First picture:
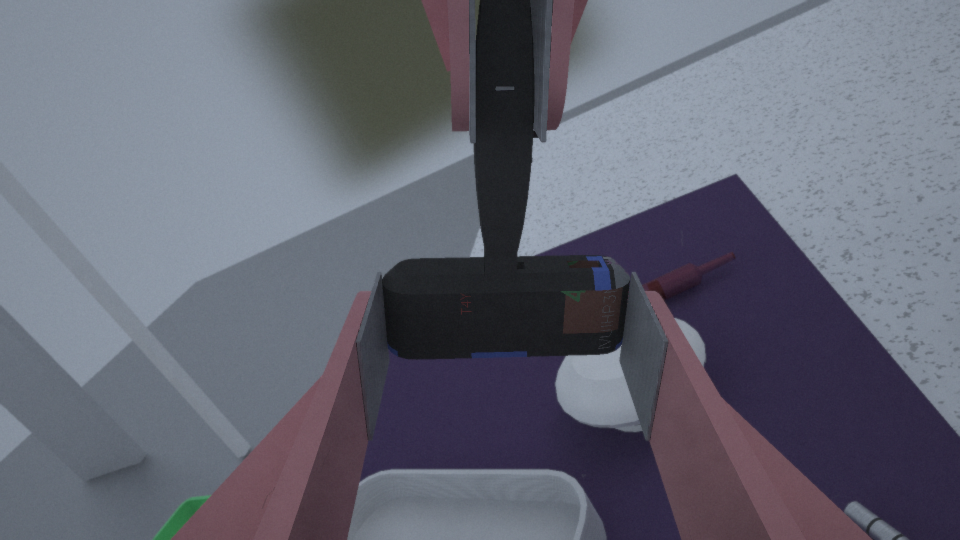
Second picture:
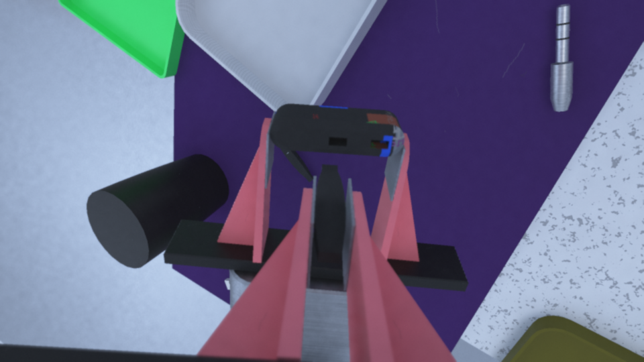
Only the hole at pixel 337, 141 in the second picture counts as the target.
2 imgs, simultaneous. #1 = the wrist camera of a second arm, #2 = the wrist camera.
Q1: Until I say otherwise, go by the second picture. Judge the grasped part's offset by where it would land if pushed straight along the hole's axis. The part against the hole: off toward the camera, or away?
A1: away

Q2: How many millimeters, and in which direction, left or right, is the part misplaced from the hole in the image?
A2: 2.9 mm, left

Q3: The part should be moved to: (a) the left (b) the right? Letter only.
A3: b

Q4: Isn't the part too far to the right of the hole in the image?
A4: No
